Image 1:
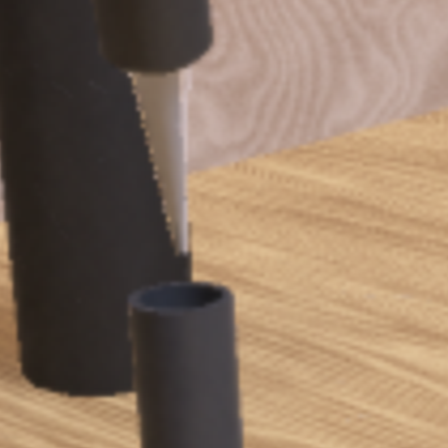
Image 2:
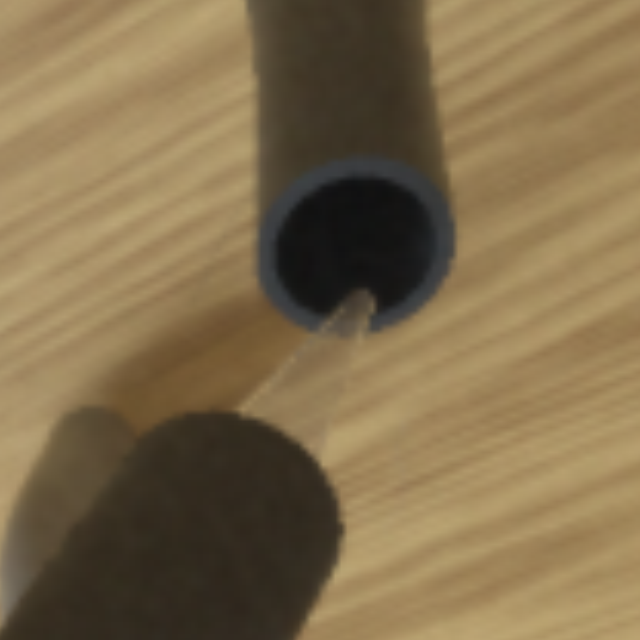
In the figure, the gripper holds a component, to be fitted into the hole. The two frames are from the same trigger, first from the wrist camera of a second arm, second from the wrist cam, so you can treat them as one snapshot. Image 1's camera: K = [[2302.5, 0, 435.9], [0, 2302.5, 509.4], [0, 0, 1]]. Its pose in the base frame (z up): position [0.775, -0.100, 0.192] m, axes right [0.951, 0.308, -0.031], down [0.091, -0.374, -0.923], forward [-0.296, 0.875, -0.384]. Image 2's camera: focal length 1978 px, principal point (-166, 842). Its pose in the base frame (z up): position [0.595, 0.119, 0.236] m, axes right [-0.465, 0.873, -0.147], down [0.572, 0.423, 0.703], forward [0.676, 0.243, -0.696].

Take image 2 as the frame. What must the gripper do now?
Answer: Swing the component's back end 17° right and 7° to the far side, pivoting on its tip. Then push it straight in.
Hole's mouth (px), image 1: (180, 296)
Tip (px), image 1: (180, 251)
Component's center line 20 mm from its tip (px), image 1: (165, 120)
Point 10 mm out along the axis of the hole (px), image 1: (175, 224)
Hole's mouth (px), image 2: (354, 250)
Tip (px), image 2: (363, 300)
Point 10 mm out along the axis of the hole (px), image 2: (359, 322)
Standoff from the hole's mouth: 6.1 mm
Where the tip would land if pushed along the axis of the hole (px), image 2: (360, 256)
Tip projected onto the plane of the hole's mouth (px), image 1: (184, 295)
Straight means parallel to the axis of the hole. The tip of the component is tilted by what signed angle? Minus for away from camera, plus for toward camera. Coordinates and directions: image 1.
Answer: -18°
